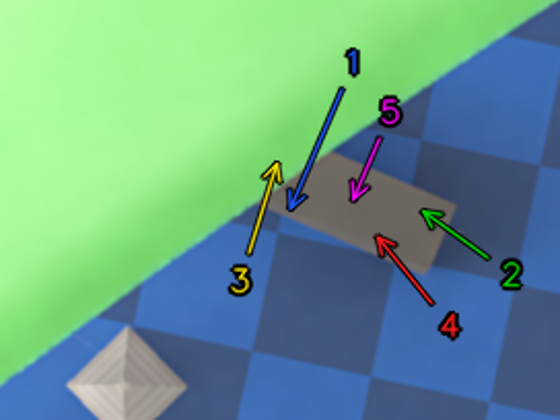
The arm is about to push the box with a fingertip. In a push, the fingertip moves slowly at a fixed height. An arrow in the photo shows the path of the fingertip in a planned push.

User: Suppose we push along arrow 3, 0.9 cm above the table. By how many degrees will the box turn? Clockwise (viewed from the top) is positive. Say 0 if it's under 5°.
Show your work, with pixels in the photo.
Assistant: The push goes from (249, 253) to (276, 163).
In the photo, it goes mostly up.
The center of mass is at (351, 203).
The push's line passes left of the center of mass.
Pushing up, left of the center of mass, turns it clockwise.
Answer: 29
